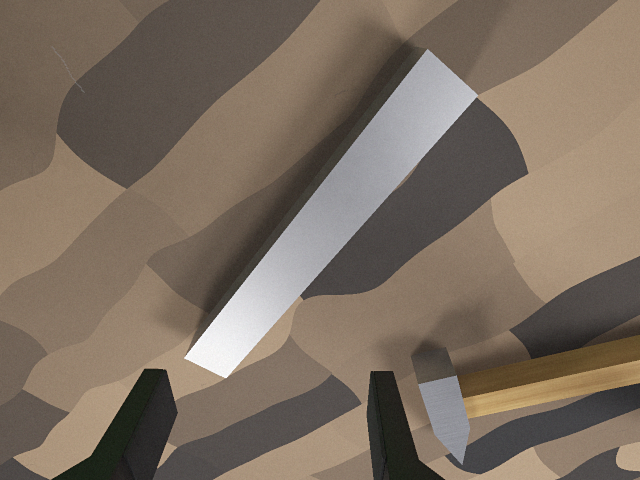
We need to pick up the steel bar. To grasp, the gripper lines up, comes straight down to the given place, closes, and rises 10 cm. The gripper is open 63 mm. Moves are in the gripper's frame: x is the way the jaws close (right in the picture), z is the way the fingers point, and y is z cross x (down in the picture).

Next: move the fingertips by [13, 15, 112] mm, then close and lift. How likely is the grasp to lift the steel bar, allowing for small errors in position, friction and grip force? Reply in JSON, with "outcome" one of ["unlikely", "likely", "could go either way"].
{"outcome": "unlikely"}

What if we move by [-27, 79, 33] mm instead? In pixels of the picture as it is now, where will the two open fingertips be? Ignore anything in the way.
[170, 444] and [297, 445]

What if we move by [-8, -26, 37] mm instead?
[173, 260] and [342, 262]
